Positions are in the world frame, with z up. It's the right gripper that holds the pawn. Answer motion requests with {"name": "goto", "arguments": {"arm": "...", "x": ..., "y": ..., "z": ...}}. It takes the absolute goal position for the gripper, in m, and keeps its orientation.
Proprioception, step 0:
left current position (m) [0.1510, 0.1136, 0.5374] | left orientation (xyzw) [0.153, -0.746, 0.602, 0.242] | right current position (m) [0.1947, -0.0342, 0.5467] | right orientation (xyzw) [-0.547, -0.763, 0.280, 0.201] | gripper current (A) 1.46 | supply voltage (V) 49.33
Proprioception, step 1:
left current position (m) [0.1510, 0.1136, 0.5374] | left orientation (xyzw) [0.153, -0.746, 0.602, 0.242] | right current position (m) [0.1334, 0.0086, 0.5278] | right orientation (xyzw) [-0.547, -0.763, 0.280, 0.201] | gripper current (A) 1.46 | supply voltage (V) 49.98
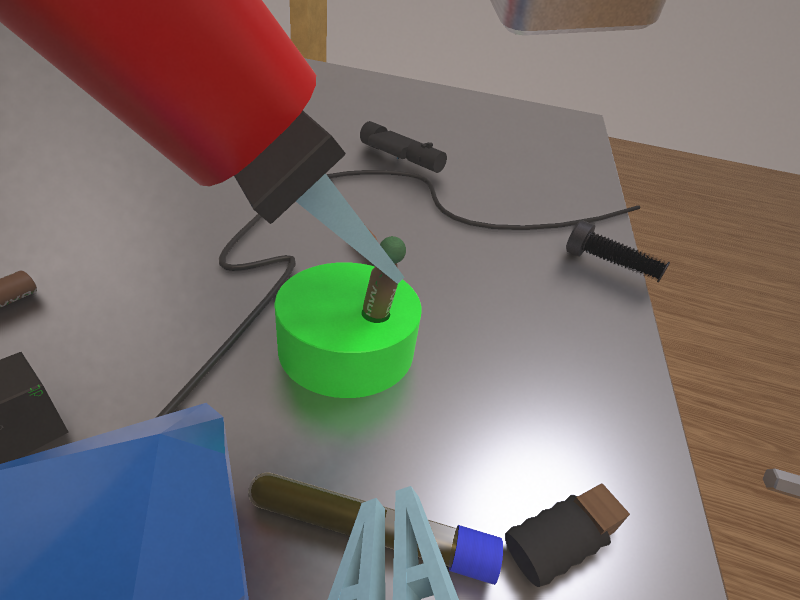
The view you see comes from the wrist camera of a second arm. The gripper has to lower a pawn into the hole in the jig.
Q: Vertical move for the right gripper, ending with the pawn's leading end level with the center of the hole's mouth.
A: {"name": "goto", "arguments": {"arm": "right", "x": 0.1334, "y": 0.0086, "z": 0.5267}}
